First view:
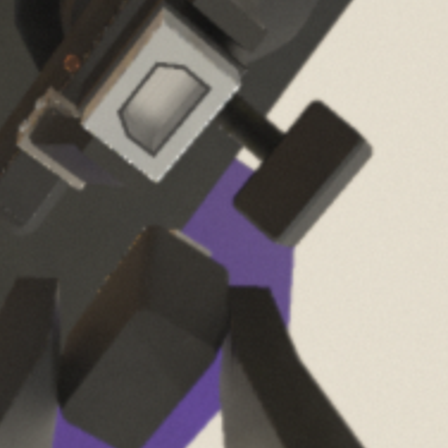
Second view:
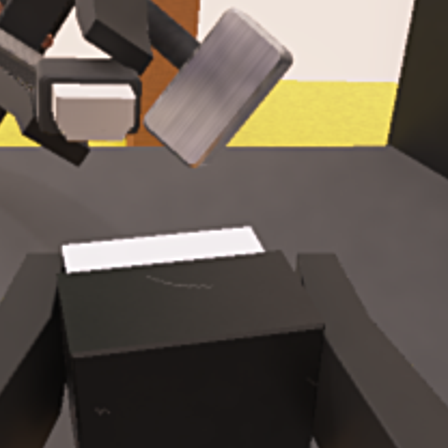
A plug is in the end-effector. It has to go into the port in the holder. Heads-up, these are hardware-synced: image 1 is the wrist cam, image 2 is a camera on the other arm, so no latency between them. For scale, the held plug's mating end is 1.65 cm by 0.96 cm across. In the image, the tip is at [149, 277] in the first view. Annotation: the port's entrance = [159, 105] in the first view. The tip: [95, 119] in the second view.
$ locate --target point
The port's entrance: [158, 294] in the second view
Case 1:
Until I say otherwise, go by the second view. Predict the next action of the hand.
Twist the plug 5° clockwise, as seen from its back end. Then guide it straight in.
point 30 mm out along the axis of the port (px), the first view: [156, 164]
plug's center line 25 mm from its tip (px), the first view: [138, 375]
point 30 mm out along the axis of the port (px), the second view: [126, 203]
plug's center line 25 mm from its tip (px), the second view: [82, 84]
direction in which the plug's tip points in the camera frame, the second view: [0.20, 0.53, -0.82]
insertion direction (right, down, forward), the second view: [0.20, 0.56, -0.80]
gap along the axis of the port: 69.7 mm
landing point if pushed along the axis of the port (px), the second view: [155, 293]
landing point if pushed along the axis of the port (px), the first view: [159, 108]
